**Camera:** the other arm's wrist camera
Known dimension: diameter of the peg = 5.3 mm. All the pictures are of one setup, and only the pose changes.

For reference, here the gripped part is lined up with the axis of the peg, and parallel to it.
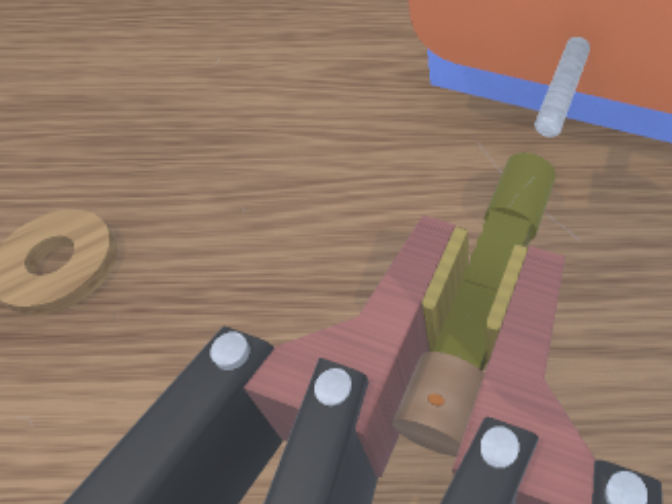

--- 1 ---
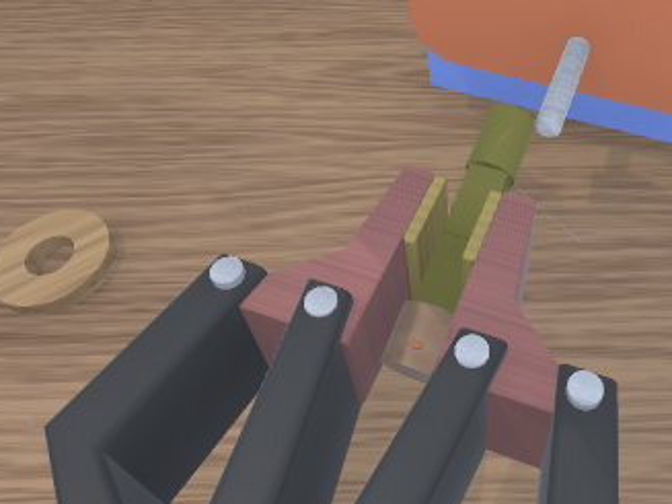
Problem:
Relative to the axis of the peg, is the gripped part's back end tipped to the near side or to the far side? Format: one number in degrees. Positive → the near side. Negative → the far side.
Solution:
-11.2

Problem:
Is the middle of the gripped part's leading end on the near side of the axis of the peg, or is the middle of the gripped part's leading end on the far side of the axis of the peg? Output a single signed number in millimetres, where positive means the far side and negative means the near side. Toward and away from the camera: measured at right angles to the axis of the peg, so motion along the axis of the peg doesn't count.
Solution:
-1.0

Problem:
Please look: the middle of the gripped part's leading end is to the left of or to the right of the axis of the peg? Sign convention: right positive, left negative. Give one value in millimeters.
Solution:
-7.2

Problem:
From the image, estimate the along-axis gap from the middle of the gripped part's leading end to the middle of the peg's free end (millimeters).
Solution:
1.0

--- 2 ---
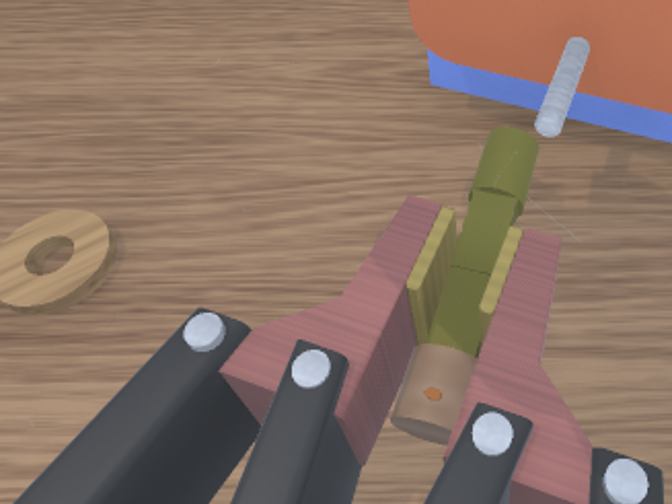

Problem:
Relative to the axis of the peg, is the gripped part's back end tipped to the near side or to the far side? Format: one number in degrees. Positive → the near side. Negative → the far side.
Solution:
-2.8

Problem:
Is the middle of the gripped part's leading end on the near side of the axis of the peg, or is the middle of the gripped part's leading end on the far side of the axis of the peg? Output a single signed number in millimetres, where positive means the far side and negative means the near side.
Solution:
-5.6

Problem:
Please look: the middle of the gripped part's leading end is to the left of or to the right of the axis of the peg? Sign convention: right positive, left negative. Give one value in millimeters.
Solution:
-4.9

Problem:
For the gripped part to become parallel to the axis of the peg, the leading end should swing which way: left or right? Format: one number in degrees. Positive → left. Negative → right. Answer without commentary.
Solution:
-5.1

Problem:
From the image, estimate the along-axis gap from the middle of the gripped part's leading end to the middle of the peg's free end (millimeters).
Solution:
10.7
